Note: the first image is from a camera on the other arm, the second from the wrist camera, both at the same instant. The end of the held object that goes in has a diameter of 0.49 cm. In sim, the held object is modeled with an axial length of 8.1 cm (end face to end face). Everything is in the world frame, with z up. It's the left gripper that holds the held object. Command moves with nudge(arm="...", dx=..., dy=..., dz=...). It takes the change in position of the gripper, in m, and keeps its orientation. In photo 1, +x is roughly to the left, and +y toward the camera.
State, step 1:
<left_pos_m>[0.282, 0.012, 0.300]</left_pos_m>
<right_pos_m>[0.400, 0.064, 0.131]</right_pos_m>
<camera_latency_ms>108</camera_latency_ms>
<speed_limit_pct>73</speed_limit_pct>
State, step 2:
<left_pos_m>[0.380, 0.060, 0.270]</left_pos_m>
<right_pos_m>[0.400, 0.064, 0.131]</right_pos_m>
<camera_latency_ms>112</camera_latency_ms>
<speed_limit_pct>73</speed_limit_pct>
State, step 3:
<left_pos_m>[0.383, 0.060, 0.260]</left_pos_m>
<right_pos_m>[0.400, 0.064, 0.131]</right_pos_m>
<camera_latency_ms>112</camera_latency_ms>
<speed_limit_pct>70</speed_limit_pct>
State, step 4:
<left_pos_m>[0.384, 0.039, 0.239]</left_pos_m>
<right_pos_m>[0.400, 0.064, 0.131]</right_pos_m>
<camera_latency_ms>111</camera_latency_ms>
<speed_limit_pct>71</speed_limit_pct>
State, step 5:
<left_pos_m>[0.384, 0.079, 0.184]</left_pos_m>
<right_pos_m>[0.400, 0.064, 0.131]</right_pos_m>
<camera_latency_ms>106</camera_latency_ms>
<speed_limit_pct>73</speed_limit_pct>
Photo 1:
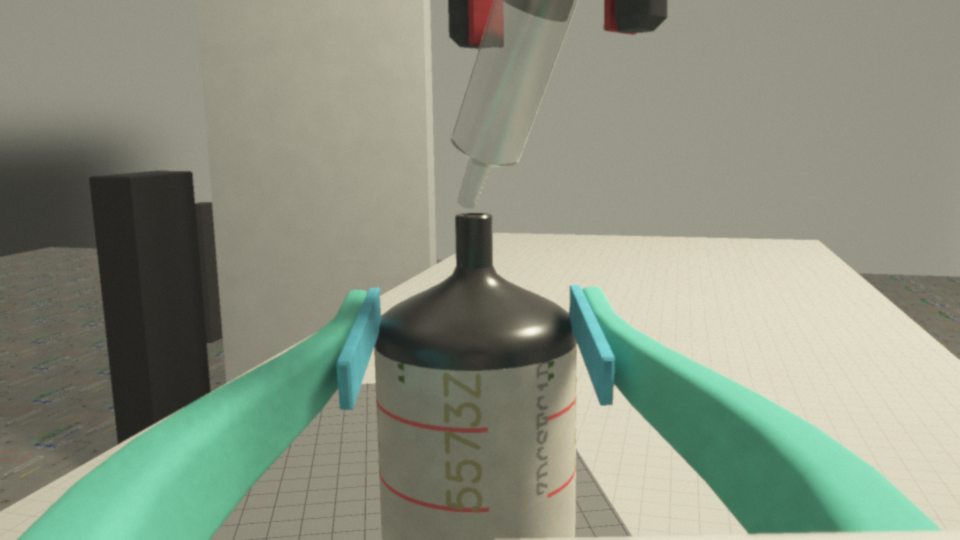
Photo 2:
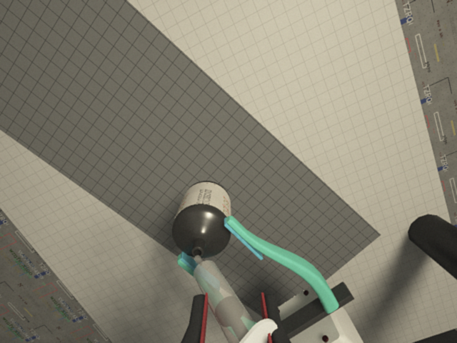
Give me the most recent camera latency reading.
106 ms
